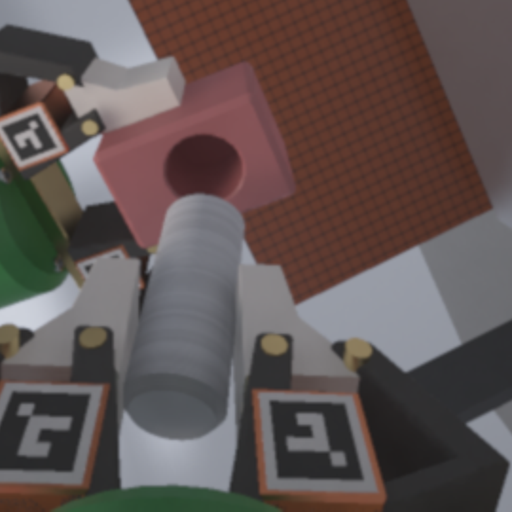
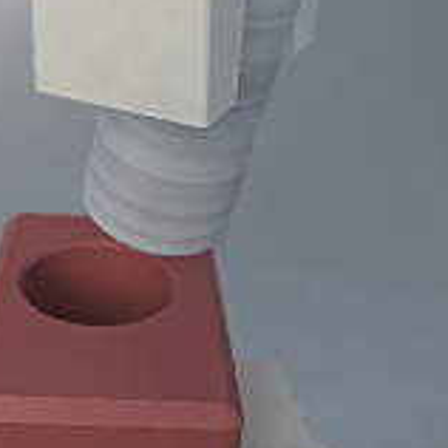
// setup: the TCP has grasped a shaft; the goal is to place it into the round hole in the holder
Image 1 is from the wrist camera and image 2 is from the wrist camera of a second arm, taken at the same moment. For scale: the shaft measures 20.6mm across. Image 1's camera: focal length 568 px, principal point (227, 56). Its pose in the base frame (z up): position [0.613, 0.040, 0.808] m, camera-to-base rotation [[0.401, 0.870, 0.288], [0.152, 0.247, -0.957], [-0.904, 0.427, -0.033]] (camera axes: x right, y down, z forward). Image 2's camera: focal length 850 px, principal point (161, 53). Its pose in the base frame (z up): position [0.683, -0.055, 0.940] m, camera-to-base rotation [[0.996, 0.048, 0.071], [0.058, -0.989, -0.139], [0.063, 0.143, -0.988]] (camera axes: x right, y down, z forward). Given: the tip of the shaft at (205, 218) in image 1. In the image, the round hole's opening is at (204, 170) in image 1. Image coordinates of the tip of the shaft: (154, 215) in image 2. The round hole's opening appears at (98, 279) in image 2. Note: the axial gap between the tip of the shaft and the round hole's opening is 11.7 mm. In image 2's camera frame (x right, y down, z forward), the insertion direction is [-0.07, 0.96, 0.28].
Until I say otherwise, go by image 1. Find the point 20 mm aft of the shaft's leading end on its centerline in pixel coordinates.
(194, 282)
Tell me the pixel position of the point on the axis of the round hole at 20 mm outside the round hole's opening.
(202, 211)
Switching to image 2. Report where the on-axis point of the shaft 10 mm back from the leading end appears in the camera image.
(170, 156)
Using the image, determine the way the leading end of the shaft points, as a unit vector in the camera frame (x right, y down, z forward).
[-0.22, 0.87, 0.44]
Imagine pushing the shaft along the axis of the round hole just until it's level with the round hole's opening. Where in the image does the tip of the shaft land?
(148, 290)
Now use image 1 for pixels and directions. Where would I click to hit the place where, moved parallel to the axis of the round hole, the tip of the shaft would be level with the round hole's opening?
(206, 194)
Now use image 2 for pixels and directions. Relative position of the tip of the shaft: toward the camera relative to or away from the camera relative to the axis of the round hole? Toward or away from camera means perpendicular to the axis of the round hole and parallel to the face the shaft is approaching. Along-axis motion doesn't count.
Toward
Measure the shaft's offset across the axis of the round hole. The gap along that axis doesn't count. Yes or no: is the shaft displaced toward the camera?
Yes
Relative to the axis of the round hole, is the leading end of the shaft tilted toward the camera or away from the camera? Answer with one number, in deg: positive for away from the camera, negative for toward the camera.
11
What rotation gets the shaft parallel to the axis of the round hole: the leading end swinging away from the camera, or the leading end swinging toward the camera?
Toward
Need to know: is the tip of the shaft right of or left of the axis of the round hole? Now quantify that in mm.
7.2 mm right
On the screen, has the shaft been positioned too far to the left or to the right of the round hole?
It has been positioned too far to the right.
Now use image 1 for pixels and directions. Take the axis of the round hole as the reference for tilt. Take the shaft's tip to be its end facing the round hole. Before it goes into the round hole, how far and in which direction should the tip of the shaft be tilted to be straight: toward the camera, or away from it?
12° away from the camera
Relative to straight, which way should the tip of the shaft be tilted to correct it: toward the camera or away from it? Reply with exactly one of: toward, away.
away
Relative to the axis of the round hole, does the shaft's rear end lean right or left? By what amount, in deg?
6° left
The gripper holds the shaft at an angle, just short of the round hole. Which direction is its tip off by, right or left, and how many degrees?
Right, 6 degrees
